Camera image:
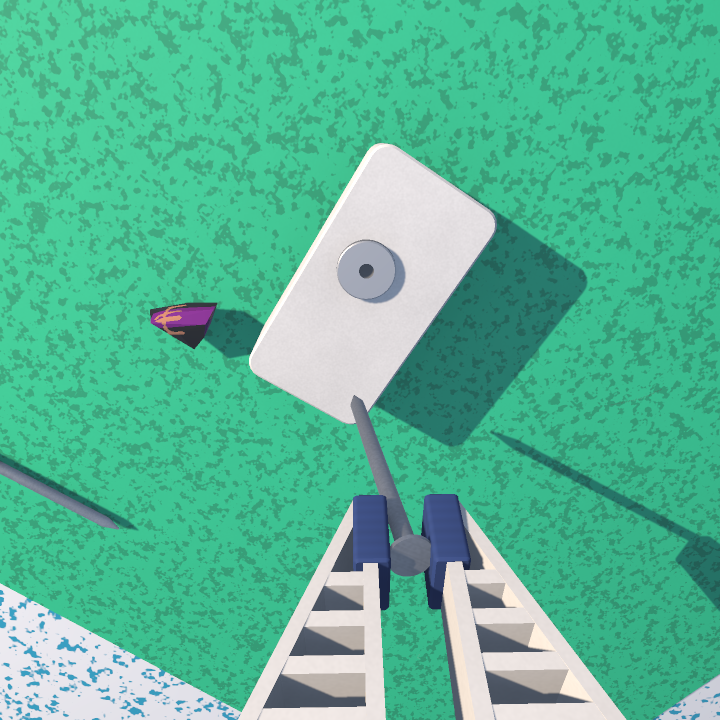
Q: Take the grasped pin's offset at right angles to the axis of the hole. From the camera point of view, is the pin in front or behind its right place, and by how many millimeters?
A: Behind, 36 mm
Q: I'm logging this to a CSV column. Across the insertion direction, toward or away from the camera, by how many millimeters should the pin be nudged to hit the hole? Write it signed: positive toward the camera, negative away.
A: 36
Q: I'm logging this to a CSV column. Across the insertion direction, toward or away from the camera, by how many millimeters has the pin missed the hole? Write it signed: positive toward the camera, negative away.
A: -36
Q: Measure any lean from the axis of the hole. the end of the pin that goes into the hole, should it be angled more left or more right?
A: right
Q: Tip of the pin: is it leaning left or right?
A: Left.
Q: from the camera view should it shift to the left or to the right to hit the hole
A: to the right
